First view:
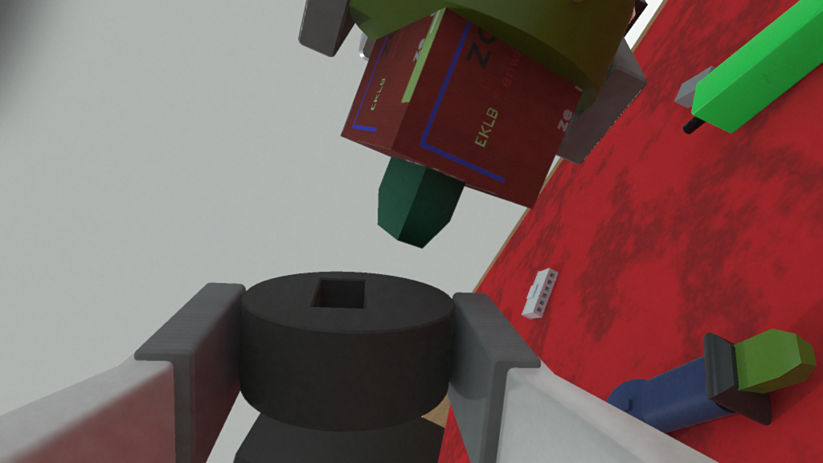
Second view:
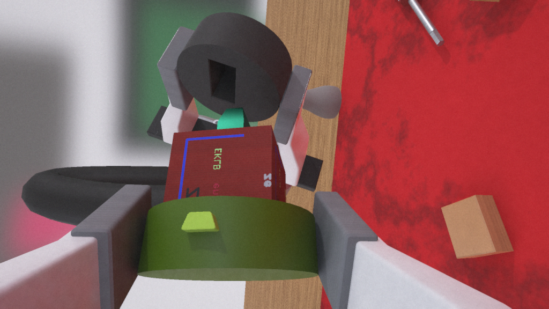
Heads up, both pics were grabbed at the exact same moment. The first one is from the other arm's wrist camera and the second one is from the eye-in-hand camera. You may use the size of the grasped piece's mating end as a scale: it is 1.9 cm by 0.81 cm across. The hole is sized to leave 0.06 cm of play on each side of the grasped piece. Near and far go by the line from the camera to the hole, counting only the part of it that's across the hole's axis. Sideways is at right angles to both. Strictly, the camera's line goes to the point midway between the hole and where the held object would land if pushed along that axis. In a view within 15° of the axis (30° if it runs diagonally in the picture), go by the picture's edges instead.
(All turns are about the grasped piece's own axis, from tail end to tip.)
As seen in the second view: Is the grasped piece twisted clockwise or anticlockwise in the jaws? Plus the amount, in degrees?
anticlockwise, 15.5°
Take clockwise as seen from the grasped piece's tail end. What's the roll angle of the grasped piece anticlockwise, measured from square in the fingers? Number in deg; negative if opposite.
15.5
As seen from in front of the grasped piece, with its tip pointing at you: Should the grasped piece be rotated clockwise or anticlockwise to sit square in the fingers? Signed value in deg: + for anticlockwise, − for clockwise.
15.5
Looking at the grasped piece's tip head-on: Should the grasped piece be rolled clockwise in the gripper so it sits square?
no
